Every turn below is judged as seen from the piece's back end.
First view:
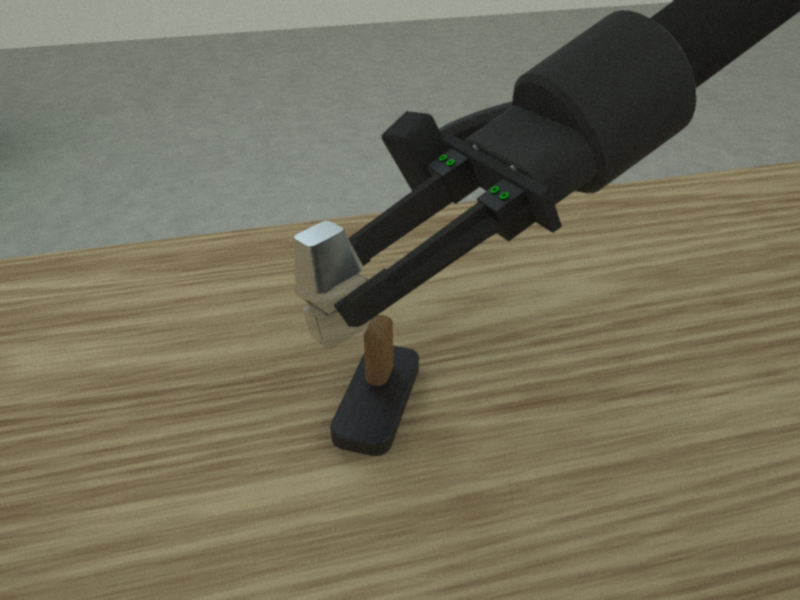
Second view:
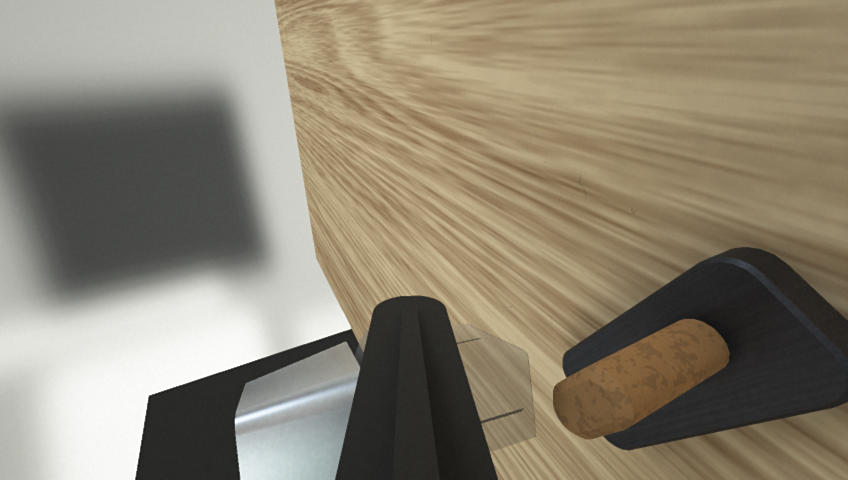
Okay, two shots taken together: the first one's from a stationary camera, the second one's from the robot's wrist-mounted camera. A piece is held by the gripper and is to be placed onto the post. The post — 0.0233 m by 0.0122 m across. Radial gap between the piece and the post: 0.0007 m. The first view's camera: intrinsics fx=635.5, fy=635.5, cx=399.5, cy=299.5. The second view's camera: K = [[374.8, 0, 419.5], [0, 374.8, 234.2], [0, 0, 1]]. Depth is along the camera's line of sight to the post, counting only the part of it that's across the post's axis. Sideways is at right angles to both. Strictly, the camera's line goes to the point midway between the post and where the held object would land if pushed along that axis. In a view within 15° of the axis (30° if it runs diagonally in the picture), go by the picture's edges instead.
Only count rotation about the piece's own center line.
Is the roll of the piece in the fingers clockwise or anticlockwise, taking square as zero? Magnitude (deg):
14° anticlockwise
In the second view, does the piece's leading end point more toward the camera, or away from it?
away
